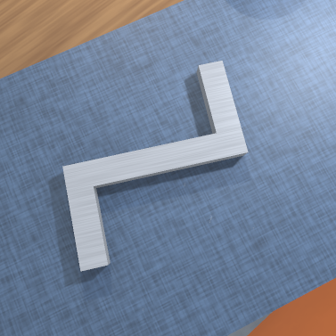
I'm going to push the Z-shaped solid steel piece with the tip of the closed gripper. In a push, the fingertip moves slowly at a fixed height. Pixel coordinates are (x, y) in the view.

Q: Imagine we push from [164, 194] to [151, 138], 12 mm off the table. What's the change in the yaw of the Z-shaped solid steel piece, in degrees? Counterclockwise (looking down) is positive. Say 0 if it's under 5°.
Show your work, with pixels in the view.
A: In the view, it goes mostly up.
The center of mass is at [155, 160].
The push's line passes through the center of mass.
Pushing up, through the center of mass, slides it with almost no turn.
Answer: 0
